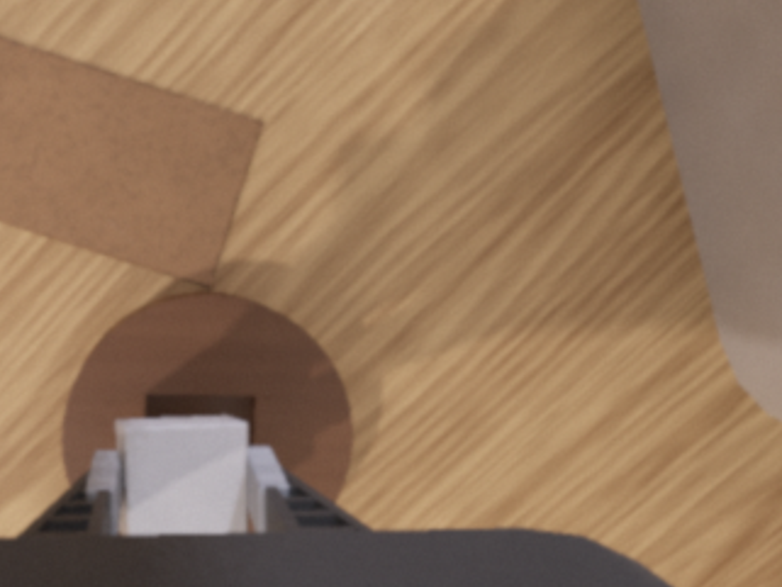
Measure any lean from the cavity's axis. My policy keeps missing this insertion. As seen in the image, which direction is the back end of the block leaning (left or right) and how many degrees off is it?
Right, 5 degrees
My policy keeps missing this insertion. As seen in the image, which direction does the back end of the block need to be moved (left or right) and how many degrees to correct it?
Left, 5 degrees
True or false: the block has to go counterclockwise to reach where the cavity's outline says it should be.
False.
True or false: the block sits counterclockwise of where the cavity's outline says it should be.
True.
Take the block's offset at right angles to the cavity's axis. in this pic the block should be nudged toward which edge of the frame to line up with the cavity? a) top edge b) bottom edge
a
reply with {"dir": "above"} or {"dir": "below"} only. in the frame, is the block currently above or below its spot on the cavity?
{"dir": "below"}
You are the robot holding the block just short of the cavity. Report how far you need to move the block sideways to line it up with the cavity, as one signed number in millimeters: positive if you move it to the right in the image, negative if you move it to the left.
+5.9 mm
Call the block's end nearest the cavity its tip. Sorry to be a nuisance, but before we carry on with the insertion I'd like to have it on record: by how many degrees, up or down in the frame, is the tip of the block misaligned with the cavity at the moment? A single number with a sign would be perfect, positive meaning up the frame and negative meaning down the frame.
-6°
